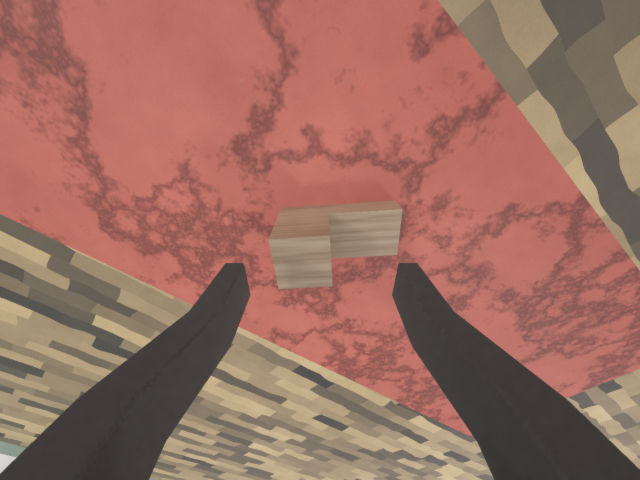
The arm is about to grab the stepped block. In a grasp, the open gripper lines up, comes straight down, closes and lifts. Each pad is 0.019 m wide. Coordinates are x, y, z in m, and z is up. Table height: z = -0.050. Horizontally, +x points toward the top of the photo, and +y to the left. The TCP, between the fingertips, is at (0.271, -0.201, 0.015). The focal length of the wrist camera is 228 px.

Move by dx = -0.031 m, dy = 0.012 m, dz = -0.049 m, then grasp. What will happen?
A finger catches its edge, and pushes it aside.

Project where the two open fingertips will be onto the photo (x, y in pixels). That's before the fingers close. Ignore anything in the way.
(256, 269) and (350, 269)

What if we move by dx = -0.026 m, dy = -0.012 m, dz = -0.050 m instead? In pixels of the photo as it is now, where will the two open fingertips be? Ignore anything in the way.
(290, 263) and (385, 263)

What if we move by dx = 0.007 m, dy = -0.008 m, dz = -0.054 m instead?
(281, 216) and (384, 216)

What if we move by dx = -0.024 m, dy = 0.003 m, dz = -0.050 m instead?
(268, 261) and (363, 261)
